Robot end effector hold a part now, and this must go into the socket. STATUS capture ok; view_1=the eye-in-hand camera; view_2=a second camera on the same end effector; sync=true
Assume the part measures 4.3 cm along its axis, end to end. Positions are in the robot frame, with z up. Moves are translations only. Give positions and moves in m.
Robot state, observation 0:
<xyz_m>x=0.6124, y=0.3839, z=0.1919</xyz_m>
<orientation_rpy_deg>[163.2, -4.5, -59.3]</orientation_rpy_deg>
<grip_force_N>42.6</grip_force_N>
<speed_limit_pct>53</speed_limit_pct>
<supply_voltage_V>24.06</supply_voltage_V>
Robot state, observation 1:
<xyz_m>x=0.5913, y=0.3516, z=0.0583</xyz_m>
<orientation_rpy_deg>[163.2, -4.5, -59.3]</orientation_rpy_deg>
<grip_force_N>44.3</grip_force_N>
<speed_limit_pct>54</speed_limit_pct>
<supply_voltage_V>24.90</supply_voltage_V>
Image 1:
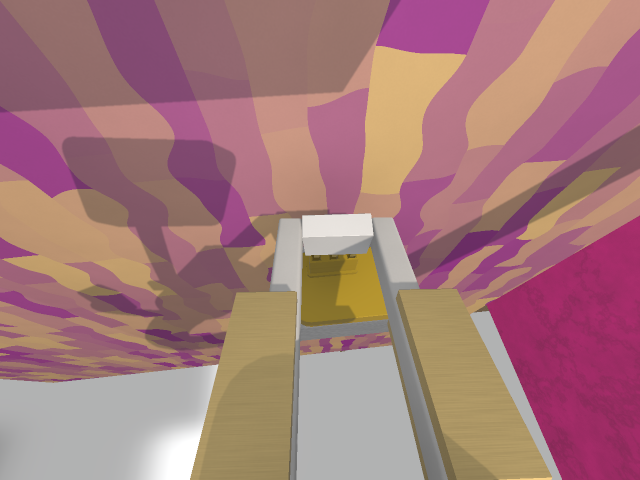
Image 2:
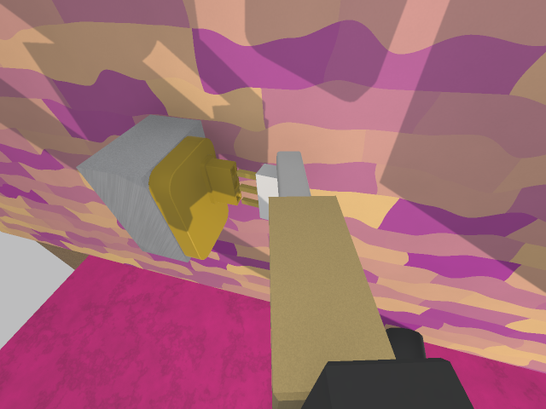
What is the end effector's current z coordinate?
0.0583 m

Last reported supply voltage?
24.90 V
